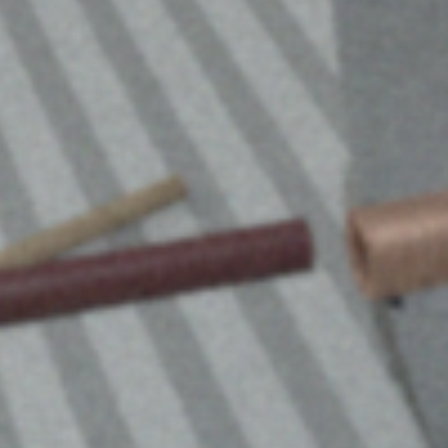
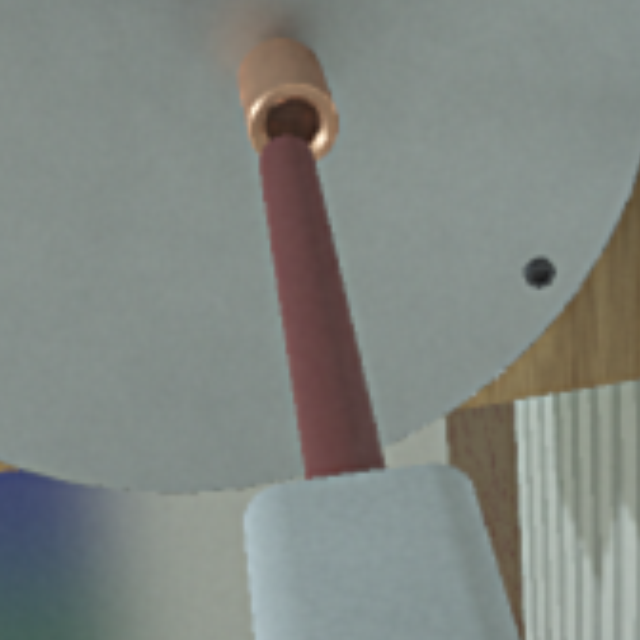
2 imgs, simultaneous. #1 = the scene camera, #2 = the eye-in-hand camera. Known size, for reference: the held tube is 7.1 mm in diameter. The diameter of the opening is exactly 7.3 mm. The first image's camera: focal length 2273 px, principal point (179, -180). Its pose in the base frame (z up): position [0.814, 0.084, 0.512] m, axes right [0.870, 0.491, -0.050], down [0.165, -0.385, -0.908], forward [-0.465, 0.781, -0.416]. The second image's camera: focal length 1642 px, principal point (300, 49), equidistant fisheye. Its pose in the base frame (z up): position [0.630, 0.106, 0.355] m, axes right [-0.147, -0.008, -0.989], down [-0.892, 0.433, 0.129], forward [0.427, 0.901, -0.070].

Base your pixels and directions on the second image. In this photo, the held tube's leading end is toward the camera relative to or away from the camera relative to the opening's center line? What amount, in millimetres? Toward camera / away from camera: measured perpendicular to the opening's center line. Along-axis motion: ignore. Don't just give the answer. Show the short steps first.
The second image: tip at (286, 161), opening at (294, 127)
The first image: tip at (306, 244), opening at (358, 254)
Let g be the gap along the axis, d the offset away from the second image's camera, and s the offset to the right in the second image
s ≈ -2.0 mm
In the second image it looks 3.8 mm out along the axis: 0.4 g + 0.92 d + 0.01 s = 3.8
In the first image it looks 6.0 mm out along the axis: 0.97 g + 0.22 d + 0.12 s = 6.0
Solving: g = 6.1 mm, d = 1.5 mm
=> away, 1.5 mm
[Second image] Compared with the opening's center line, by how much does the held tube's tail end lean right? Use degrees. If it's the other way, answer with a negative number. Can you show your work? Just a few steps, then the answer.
Tip at (286, 161)
50 mm back along its center line: (325, 368)
If it were straight, that would be at (340, 370)
The difference has a component of 13.3 px left
At about 10.39 px/mm, that's 13.3 / 10.39 = 1.3 mm
Its tail end leans asin(1.3 / 50) = 1° that way, so its tip points right
=> -1
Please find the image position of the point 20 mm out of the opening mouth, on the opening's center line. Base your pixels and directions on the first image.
(204, 285)
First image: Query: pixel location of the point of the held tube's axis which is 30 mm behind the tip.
(73, 286)
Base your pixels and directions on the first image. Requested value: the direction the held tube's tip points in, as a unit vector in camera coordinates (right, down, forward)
[0.97, -0.13, 0.23]
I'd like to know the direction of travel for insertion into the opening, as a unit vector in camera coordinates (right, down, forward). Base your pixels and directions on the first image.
[0.97, -0.15, 0.21]
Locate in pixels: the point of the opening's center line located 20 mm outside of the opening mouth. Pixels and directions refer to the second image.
(312, 194)
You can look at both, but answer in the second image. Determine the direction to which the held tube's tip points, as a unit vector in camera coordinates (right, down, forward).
[-0.08, -0.33, 0.94]
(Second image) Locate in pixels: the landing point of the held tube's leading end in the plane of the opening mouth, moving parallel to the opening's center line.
(281, 142)
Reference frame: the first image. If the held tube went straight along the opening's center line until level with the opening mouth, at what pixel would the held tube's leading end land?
(353, 235)
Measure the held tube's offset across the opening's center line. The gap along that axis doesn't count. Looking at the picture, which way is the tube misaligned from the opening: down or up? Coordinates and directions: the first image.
Up
